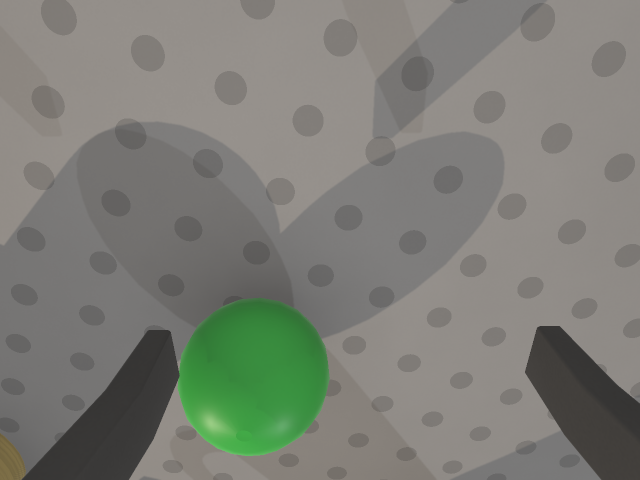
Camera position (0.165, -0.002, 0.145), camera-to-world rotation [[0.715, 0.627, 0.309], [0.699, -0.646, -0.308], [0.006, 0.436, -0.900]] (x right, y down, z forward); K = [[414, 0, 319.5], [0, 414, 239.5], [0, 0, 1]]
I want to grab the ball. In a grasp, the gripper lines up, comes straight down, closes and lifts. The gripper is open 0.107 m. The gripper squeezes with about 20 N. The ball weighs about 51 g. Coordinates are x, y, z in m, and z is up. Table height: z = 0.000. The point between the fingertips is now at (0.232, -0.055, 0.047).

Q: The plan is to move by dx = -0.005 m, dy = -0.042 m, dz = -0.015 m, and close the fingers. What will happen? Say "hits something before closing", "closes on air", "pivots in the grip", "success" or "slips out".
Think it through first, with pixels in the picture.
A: Open fingertips: (108, 383) and (405, 380)
Their height above the table: 0.032 m
Way in: clear.
The fingers overlap it by 0.022 m from their tips.
Width at the pads: 0.053 m
Once gripped, the pads press on it about 10° from head-on.
Weight: about 51 g
Center of mass: (255, 372), 0.001 m horizontally from the middle of where it's gripped
The pads can hold that.
Answer: success

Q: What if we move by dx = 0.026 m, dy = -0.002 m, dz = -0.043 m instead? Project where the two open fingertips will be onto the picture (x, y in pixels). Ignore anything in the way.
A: (256, 319) and (513, 316)

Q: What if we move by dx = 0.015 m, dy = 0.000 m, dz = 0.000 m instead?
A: (214, 380) and (556, 376)

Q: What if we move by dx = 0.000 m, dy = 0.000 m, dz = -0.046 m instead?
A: (210, 275) and (477, 273)

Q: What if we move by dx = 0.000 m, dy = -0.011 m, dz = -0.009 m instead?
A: (163, 354) and (487, 351)

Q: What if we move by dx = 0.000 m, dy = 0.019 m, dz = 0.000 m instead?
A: (215, 316) and (588, 312)

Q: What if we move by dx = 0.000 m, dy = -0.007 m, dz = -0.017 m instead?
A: (178, 332) and (488, 329)
